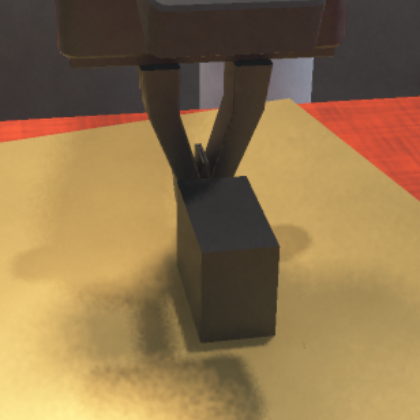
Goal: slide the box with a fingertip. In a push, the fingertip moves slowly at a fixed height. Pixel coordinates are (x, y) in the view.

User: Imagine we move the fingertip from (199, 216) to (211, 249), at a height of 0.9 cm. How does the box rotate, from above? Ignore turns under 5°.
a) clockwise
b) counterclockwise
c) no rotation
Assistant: c

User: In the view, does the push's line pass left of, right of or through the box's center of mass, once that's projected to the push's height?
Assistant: Through it

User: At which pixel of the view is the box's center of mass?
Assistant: (224, 255)

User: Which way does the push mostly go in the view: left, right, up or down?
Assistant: down
